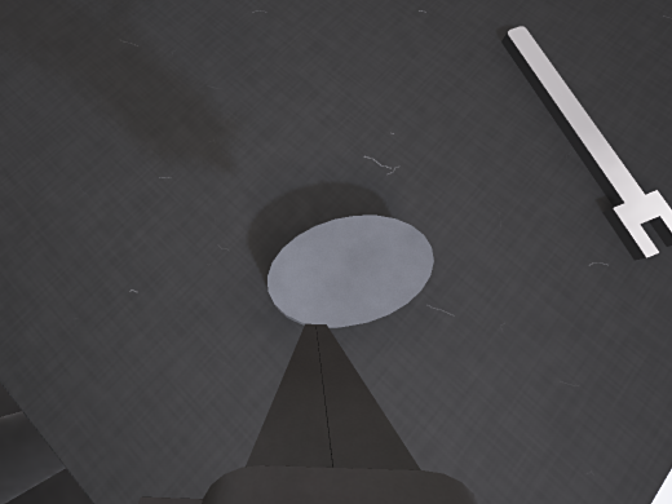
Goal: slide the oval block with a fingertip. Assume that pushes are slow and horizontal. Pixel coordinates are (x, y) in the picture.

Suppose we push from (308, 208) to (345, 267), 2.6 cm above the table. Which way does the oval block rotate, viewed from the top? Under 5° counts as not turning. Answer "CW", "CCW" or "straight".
straight
